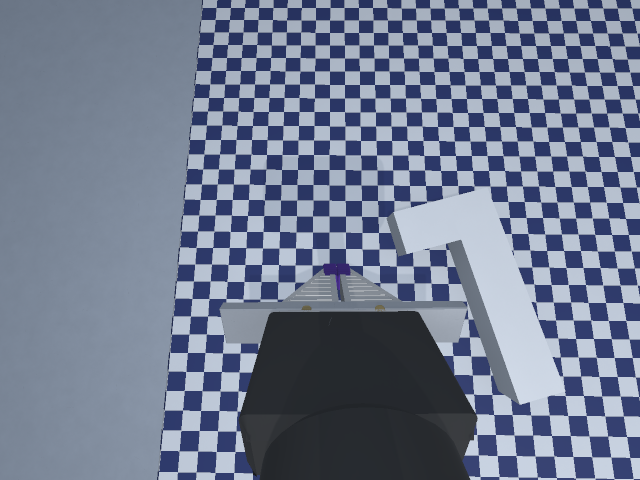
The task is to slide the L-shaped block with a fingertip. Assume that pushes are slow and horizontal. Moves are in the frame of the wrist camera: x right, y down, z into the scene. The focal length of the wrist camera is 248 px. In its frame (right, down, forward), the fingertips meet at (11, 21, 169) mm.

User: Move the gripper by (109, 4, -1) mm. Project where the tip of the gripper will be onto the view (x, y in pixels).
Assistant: (496, 276)

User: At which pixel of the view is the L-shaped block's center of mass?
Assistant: (476, 274)

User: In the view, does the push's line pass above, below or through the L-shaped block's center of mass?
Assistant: Through it

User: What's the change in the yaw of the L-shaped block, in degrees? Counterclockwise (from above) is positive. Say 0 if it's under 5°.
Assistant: 0
